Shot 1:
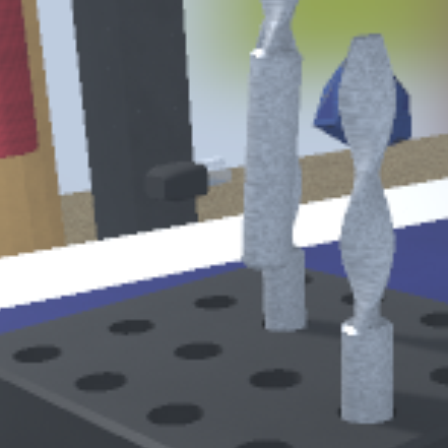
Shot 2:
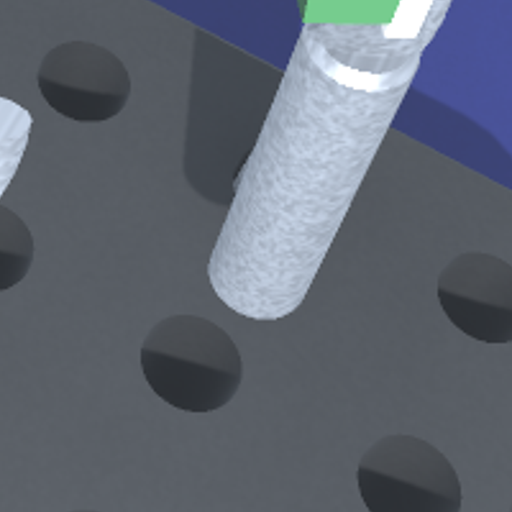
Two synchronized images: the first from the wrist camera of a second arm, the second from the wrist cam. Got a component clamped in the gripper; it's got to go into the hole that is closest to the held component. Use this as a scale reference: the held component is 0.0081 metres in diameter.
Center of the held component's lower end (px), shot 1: (265, 265)
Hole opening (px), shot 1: (276, 378)
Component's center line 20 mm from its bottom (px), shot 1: (271, 140)
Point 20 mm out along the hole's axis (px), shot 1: (271, 265)
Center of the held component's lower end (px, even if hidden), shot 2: (255, 280)
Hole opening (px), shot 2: (191, 362)
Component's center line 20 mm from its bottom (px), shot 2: (315, 145)
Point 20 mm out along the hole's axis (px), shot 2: (253, 268)
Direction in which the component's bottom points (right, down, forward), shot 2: [-0.06, 0.62, 0.78]
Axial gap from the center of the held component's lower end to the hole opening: 20.0 mm
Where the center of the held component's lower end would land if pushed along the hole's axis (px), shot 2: (193, 373)
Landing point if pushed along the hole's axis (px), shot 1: (270, 378)

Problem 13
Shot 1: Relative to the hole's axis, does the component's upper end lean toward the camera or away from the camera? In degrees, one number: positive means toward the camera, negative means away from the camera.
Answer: -1

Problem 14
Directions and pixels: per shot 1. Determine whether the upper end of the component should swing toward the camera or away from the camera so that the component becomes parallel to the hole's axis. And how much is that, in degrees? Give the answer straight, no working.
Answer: Toward, 1 degree

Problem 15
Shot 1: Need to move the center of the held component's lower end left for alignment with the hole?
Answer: No

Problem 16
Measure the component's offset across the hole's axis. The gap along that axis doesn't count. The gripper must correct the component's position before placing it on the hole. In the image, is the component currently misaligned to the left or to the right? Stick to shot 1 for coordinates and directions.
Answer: To the left

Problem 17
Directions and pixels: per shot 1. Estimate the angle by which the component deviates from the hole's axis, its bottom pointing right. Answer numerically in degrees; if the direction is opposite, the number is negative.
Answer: -5

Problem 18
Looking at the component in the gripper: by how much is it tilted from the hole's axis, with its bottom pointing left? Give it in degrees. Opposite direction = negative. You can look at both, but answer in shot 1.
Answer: +5

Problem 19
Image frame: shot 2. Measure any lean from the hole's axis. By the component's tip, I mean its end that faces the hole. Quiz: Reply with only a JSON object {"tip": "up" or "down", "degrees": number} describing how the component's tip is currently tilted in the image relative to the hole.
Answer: {"tip": "down", "degrees": 4}

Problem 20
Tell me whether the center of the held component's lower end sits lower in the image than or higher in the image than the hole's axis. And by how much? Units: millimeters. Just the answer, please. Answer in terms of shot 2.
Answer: Lower, 1.1 mm

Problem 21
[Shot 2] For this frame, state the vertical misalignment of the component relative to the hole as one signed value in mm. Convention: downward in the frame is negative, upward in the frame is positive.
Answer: -1.1 mm
